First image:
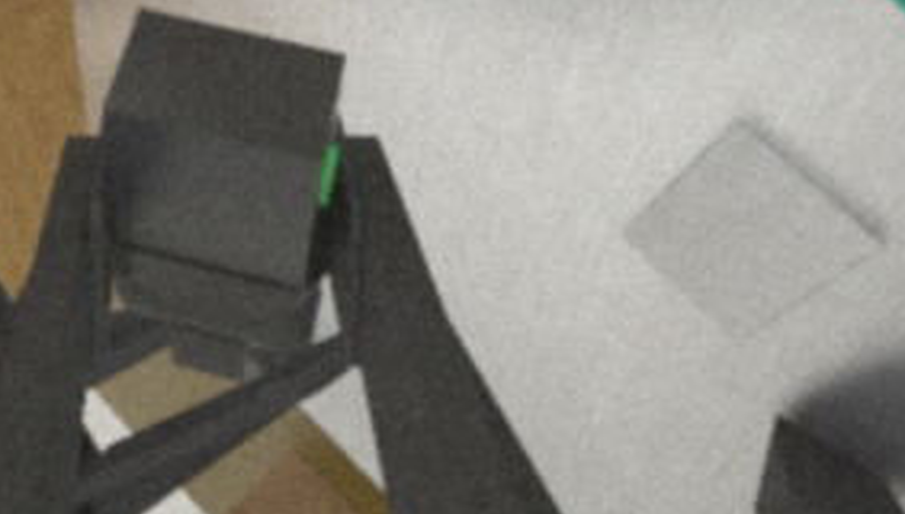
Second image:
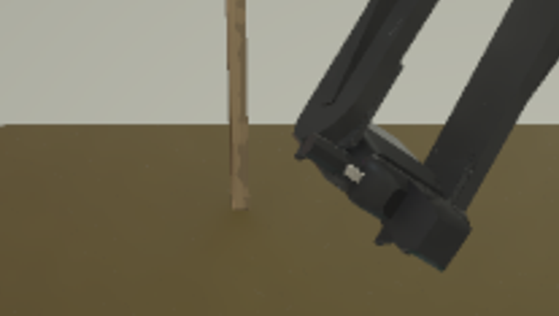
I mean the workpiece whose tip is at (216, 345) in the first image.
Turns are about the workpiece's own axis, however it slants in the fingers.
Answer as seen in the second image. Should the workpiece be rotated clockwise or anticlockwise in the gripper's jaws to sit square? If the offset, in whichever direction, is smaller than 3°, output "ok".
clockwise

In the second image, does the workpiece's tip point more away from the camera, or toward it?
toward

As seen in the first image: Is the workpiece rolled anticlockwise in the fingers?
no
